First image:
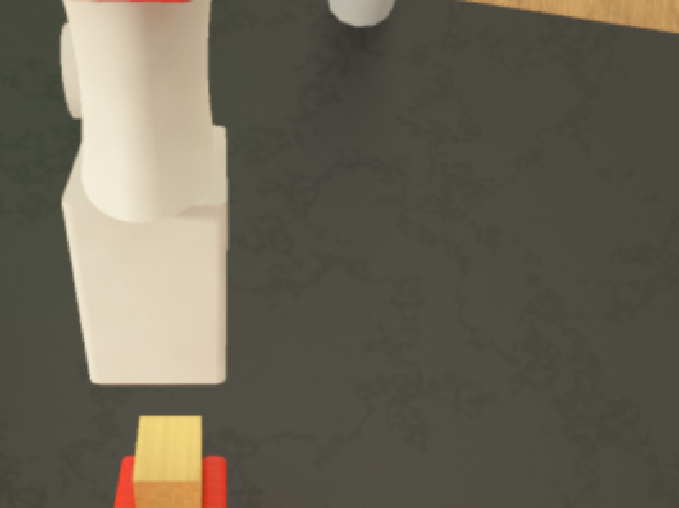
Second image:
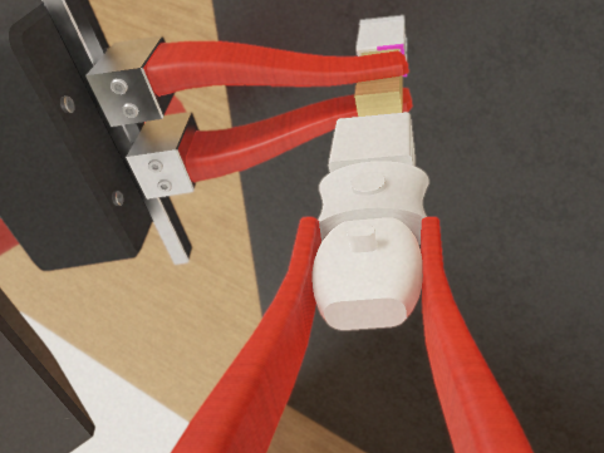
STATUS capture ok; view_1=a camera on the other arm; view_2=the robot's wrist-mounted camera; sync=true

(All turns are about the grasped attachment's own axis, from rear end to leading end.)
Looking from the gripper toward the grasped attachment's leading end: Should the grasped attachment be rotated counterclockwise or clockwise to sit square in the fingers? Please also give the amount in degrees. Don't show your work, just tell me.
clockwise, 6°

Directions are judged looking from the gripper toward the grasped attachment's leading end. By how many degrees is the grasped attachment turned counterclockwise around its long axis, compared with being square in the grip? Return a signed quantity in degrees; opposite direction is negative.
+6

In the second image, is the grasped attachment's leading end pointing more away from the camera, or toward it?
away
